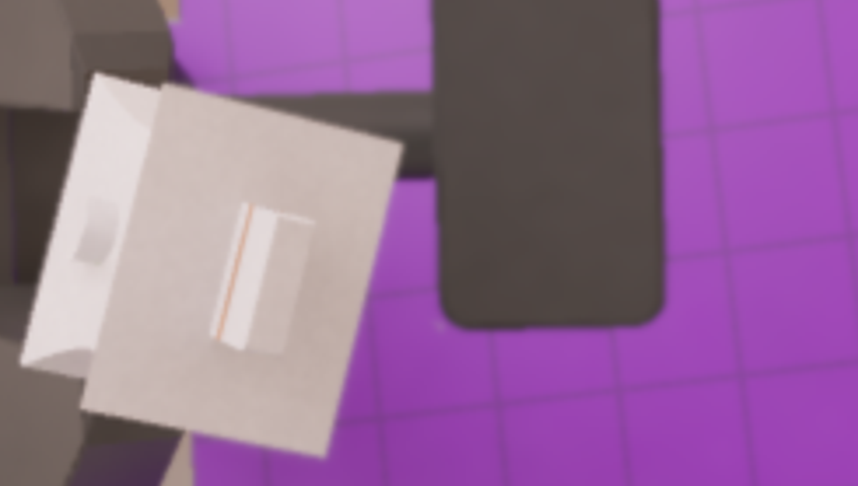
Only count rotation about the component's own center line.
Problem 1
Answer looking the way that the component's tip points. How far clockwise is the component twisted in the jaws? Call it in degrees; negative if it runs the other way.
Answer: -16
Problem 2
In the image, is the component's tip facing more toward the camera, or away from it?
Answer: Toward
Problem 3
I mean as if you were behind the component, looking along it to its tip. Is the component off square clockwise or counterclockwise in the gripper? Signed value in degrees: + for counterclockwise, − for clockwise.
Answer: 16
